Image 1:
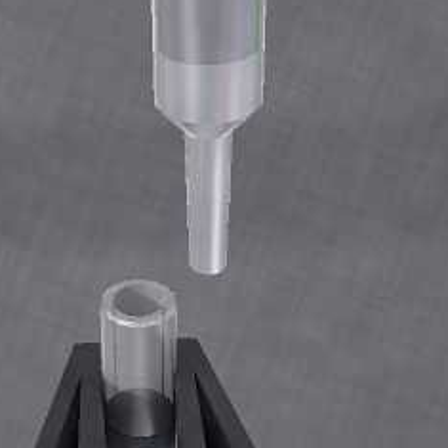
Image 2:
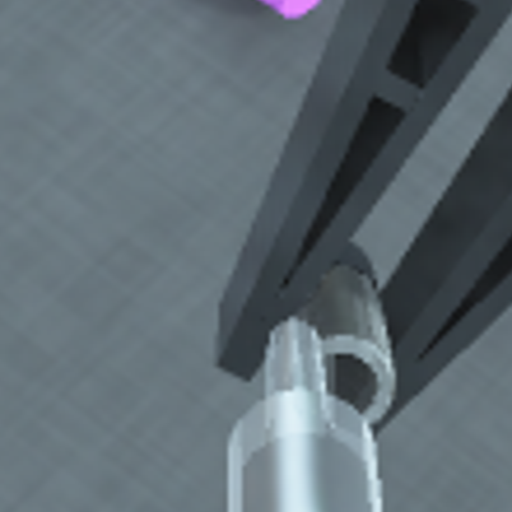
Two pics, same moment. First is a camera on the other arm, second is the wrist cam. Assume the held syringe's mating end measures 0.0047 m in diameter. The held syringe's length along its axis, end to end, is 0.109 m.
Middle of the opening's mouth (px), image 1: (138, 300)
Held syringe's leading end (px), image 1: (208, 264)
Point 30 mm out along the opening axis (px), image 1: (135, 53)
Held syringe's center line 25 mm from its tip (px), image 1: (208, 37)
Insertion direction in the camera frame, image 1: [0.07, 0.83, 0.55]
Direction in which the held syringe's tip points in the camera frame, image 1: [0.08, 0.86, 0.50]
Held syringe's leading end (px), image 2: (293, 341)
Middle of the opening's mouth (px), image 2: (342, 387)
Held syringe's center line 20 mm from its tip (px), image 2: (301, 464)
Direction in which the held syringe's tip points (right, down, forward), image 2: [0.03, -0.52, 0.85]
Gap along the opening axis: 8 mm
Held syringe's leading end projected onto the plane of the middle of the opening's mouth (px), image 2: (289, 306)
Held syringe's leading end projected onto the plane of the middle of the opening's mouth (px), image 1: (206, 321)
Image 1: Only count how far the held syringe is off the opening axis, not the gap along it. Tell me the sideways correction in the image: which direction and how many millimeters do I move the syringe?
Left, 7 mm
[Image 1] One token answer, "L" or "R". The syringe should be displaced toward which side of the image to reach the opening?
L
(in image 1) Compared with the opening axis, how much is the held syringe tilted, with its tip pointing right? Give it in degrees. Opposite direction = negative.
1.2
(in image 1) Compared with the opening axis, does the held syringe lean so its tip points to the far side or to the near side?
Near side
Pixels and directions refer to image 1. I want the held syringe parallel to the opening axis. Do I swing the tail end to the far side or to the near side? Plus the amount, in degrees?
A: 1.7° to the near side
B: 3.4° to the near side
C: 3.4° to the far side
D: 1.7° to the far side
B
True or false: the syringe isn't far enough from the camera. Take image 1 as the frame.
True
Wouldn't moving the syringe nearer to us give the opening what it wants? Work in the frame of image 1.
No
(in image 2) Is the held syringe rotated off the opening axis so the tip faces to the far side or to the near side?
Near side
